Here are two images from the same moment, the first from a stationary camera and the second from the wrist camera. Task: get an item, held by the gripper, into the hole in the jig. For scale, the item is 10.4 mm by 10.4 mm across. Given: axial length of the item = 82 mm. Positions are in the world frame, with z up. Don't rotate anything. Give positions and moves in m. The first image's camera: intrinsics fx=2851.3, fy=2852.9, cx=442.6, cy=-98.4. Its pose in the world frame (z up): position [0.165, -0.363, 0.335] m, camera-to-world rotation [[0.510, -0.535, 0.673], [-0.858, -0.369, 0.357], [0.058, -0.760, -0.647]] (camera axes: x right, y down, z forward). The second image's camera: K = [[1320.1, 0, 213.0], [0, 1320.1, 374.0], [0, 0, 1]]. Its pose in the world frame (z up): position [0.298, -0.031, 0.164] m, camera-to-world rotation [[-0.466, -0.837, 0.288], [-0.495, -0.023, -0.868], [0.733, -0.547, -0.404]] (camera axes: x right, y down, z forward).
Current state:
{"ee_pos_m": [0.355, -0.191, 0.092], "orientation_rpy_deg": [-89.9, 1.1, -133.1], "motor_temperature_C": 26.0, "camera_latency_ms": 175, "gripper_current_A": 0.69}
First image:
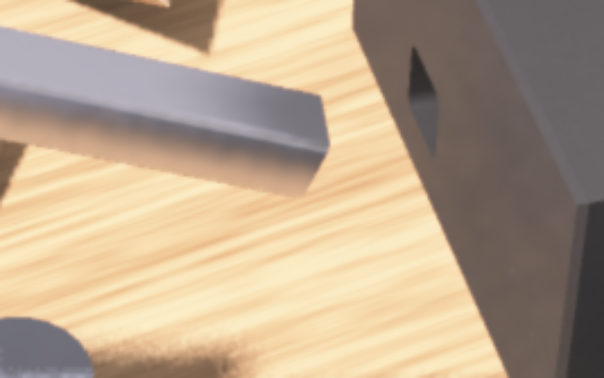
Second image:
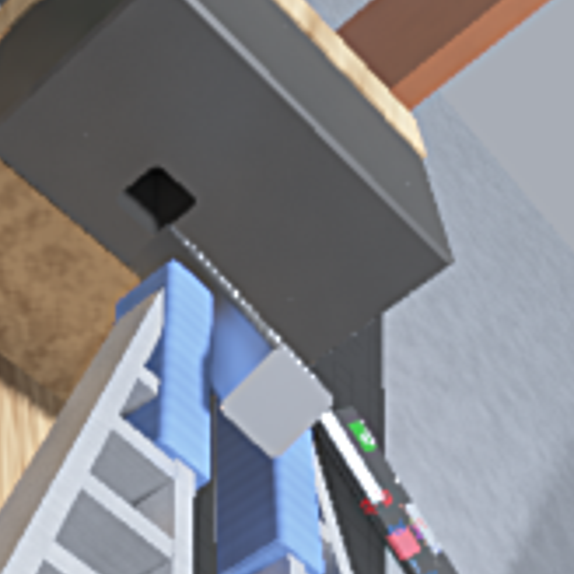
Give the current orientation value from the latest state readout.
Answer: [-89.9, 1.1, -133.1]
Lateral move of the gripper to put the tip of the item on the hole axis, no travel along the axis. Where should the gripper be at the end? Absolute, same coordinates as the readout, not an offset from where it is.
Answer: [0.357, -0.188, 0.092]
